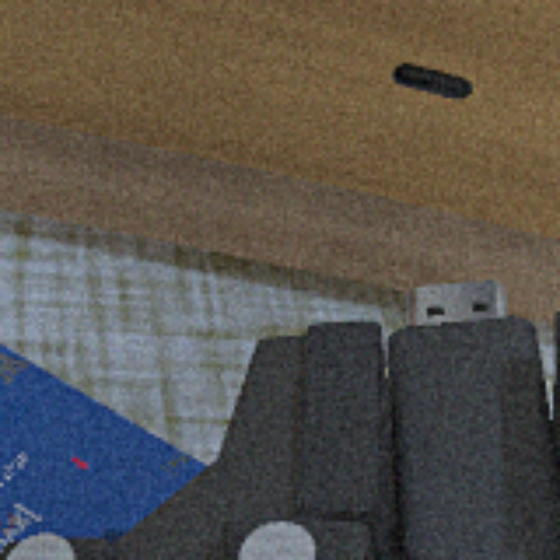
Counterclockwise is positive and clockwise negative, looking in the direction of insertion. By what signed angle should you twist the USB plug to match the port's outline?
-22°

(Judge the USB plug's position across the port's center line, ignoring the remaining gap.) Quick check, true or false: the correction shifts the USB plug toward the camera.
False

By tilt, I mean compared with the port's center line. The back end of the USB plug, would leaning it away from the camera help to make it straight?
No

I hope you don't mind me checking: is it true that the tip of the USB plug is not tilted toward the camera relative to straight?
No

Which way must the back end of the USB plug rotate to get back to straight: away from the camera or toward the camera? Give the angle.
Toward the camera, 2°
